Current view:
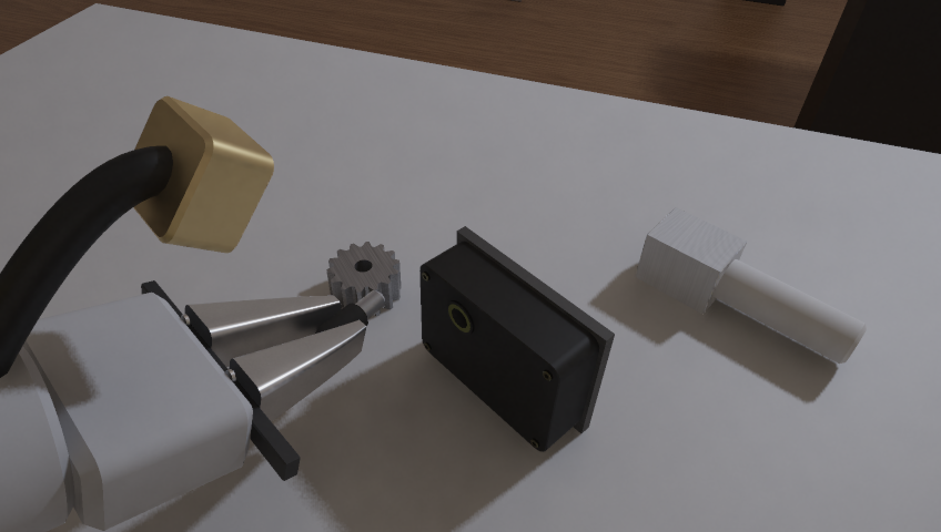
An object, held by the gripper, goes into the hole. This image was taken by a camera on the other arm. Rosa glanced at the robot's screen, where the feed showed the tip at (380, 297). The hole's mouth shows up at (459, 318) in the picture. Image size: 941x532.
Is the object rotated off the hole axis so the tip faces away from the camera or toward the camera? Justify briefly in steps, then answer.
Tip at (380, 297)
20 mm back along its center line: (348, 322)
If it were straight, that would be at (343, 319)
The difference has a component of 1.3 px toward the camera
At about 0.76 px/mm, that's 1.3 / 0.76 = 1.7 mm
Its back end leans asin(1.7 / 20) = 5° that way, so its tip points away from the camera
So: Away
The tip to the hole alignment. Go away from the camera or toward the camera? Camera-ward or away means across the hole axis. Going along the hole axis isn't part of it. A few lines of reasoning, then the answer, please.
Tip at (380, 297), hole at (459, 318)
Gap along the axis ≈ 14.3 mm
Pushed straight in, it lands at (404, 282)
Its miss has a component of 26.9 px away from the camera
Scale that way ≈ 0.98 px/mm
Offset = 26.9 / 0.98 = 27.4 mm
So: Toward
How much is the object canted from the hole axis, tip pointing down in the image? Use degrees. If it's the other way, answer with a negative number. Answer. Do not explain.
-7
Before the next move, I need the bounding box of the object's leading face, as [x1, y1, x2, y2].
[375, 291, 385, 303]
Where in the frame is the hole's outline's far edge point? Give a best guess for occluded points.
(454, 320)
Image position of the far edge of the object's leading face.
(377, 299)
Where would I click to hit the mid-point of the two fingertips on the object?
(348, 322)
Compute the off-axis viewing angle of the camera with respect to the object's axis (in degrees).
63°
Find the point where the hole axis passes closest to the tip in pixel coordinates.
(434, 335)
